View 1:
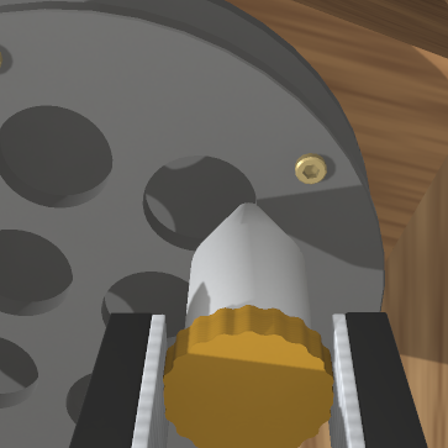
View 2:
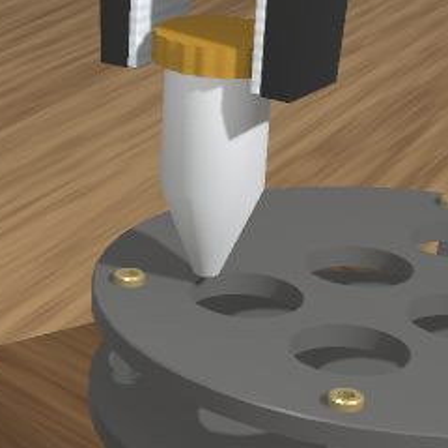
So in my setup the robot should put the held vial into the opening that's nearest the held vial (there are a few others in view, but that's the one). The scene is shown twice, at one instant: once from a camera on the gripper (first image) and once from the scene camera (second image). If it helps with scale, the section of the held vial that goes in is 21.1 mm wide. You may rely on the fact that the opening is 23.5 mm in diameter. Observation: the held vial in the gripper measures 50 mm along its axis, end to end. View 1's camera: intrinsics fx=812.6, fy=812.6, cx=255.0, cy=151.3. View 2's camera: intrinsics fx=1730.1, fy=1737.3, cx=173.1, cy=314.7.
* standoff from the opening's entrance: 2 mm
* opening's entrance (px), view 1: (199, 205)
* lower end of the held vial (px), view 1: (248, 213)
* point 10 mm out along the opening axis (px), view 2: (249, 248)
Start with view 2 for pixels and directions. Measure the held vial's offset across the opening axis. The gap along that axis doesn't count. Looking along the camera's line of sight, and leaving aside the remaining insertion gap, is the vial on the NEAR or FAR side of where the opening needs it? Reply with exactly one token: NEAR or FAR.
FAR
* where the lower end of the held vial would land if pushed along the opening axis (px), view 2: (205, 281)
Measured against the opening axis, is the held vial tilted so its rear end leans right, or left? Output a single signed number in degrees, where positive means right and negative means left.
0
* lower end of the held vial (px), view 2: (206, 271)
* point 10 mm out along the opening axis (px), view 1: (197, 233)
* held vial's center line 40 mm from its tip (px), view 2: (217, 81)
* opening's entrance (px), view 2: (246, 294)
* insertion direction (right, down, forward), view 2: [-0.05, 0.92, 0.40]
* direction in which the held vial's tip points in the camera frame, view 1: [-0.01, -0.49, 0.87]
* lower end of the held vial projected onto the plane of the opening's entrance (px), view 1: (248, 207)
